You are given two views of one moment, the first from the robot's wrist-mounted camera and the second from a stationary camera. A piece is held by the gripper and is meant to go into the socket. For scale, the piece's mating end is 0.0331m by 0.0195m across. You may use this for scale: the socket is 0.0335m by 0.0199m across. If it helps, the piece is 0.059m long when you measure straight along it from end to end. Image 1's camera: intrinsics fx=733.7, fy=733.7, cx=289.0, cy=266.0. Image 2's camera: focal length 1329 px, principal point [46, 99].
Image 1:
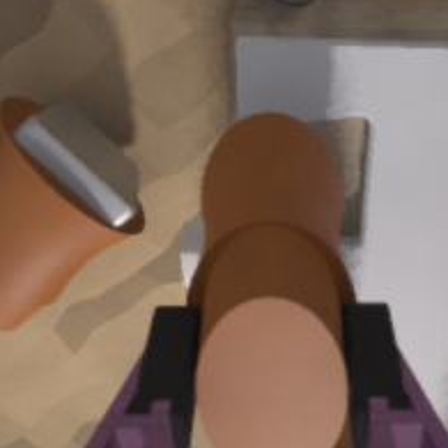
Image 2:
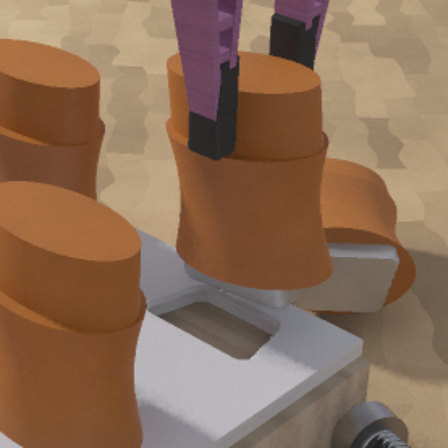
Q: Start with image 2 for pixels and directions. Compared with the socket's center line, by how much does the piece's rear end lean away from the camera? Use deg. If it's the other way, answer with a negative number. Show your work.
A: If it were straight, the piece would be seen about 58° from end-on
It's seen about 60° from end-on
Its rear end leans 60 - 58 = 2° further from the camera, so its leading end points nearer to the camera
So: 2

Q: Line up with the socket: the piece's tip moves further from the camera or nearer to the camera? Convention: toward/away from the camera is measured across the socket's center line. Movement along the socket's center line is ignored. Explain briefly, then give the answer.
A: Image 2: leading end at [253, 278], socket at [217, 318]
Image 1: leading end at [272, 191], socket at [322, 184]
Let g be the gap along the axis, d the offset away from image 2's camera, and s the offset to the right in image 2
s ≈ 8.8 mm
In image 2 it looks 11.0 mm out along the axis: 0.84 g + 0.55 d - 0.01 s = 11.0
In image 1 it looks -11.0 mm across the axis (right is positive): -0.83 d - 0.56 s = -11.0
Solving: g = 8.4 mm, d = 7.3 mm
So: nearer

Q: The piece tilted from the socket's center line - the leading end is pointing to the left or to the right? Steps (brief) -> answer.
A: Leading end at [253, 278]
50 mm back along its center line: [243, 104]
If it were straight, that would be at [265, 106]
The difference has a component of 21.9 px to the left
At about 4.05 px/mm, that's 21.9 / 4.05 = 5.4 mm
Its rear end leans asin(5.4 / 50) = 6° that way, so its leading end points to the right
So: right
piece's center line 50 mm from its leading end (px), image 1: [272, 358]
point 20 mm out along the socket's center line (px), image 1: [323, 229]
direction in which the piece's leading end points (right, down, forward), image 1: [-0.02, -0.64, 0.77]
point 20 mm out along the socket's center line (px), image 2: [221, 252]
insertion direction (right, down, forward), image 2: [0.01, 0.91, 0.41]
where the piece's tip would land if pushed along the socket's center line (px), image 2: [251, 305]
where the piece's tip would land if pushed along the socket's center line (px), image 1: [273, 173]
